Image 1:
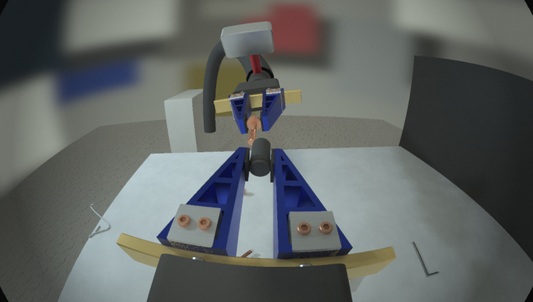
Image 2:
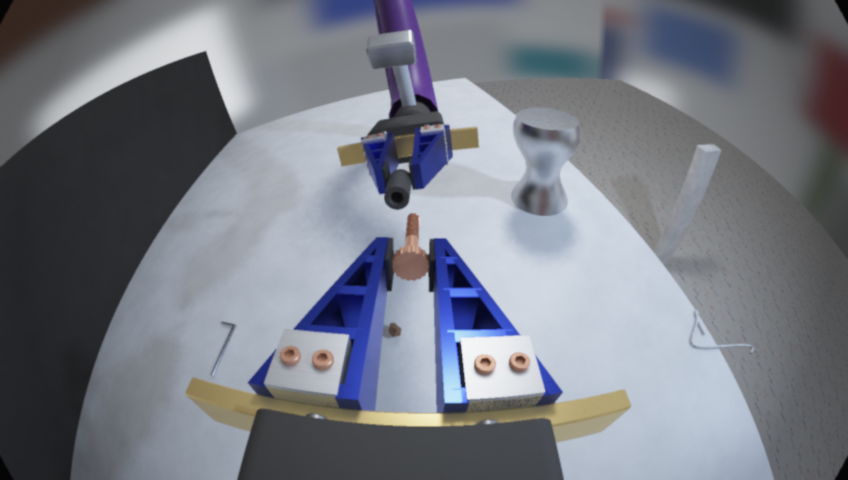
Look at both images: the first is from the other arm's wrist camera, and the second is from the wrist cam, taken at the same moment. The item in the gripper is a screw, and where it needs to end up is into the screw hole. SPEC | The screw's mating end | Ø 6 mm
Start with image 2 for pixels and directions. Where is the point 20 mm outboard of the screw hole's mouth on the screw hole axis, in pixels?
(392, 217)
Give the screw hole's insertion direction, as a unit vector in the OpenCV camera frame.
[0.01, -0.56, 0.83]
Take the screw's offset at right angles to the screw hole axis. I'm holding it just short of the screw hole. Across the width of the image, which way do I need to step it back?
To the left.
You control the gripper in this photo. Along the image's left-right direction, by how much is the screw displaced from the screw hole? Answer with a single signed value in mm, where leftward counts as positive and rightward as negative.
-9.5 mm
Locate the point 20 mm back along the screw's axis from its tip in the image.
(411, 241)
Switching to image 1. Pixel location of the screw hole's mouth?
(261, 145)
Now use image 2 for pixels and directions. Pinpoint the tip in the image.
(413, 217)
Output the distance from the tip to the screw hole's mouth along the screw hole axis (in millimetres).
12.4
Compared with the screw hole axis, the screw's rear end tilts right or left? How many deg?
1 deg right
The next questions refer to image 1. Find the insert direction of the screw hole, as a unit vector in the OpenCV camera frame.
[-0.02, 0.56, -0.82]
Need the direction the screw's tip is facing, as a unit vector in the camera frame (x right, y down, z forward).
[0.00, 0.56, -0.83]
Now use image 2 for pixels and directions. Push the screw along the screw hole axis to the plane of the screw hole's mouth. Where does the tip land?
(414, 205)
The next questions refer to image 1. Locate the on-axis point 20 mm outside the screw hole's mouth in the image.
(262, 132)
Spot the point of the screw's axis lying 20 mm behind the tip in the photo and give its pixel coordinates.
(253, 130)
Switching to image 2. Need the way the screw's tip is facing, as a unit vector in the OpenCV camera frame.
[0.00, -0.56, 0.83]
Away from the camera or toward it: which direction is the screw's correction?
Toward the camera.
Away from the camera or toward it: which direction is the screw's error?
Away from the camera.
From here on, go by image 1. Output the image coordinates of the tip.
(251, 142)
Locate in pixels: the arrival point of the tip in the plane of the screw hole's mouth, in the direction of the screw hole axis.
(250, 151)
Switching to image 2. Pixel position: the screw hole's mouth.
(396, 198)
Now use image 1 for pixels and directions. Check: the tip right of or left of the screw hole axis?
left
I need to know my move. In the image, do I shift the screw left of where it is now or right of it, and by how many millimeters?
Right of it, 7.7 mm
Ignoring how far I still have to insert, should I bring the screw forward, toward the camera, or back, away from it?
I should bring it forward.
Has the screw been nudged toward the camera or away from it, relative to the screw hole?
Away from it
